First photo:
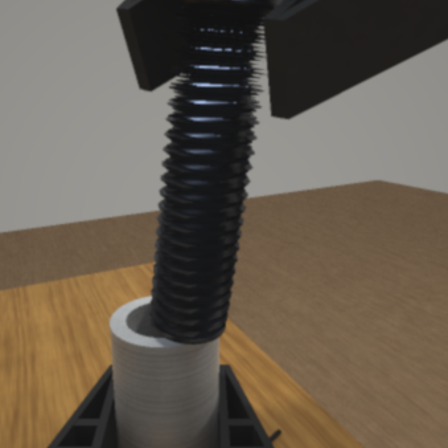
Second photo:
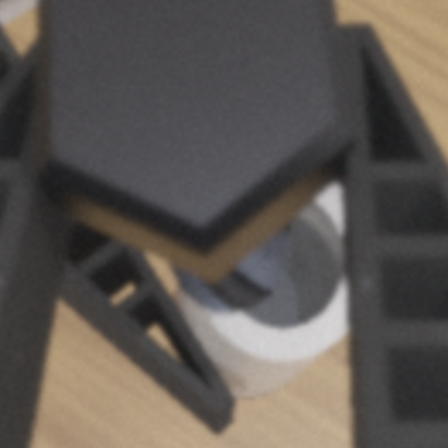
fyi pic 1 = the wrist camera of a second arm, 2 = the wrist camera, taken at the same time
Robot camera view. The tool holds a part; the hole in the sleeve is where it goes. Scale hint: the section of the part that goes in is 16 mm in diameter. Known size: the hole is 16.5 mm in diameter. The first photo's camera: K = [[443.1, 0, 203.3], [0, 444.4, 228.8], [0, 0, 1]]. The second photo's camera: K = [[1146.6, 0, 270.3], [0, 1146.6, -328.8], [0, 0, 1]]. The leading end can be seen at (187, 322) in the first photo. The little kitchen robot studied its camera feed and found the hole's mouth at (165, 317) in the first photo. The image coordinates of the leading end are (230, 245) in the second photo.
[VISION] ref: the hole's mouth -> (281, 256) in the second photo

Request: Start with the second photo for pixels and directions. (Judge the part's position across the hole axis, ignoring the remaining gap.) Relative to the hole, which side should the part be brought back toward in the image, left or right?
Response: Right

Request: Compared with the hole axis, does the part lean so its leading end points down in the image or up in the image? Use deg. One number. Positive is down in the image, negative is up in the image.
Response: 0

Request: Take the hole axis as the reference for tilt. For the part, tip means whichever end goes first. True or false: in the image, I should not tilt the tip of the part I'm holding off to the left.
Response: False

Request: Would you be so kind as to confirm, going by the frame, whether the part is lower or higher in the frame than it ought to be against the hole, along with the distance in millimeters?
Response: Higher, 0.8 mm

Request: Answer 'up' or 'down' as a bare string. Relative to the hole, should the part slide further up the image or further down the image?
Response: down
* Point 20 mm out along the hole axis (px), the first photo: (162, 227)
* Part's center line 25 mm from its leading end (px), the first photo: (202, 205)
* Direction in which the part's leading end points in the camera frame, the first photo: [-0.12, 0.92, 0.37]
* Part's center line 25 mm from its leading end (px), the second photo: (219, 196)
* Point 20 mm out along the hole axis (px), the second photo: (305, 220)
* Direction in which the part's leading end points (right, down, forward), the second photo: [0.02, 0.61, 0.79]
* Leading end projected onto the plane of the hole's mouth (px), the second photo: (228, 248)
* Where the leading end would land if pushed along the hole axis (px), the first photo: (187, 329)
